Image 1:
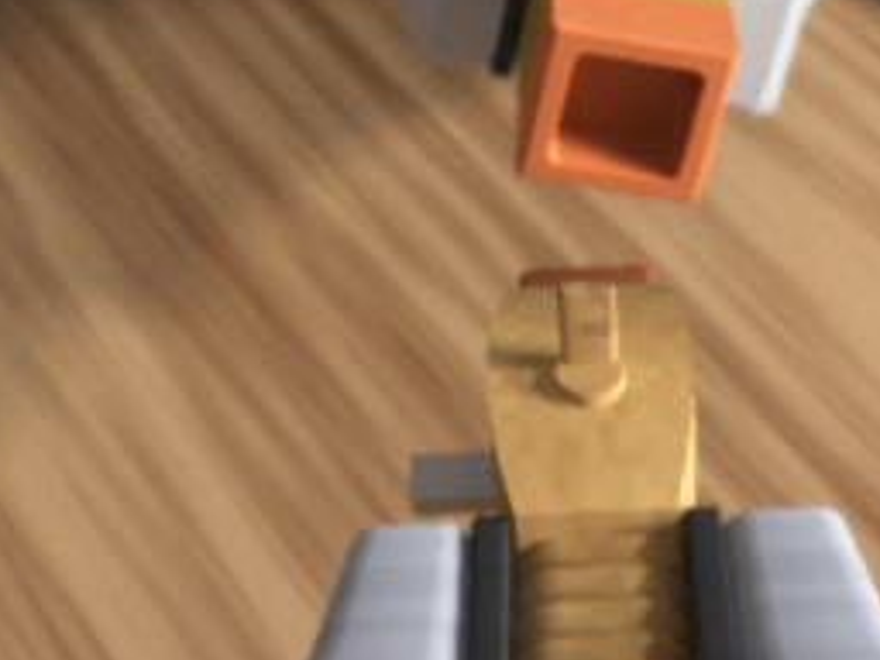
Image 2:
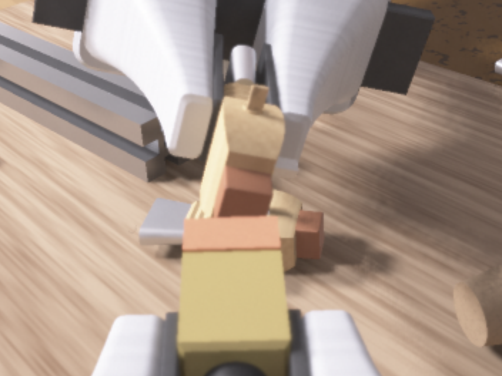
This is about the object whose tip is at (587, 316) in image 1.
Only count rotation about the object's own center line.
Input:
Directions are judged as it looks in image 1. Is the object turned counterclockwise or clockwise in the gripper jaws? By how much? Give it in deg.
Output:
0°
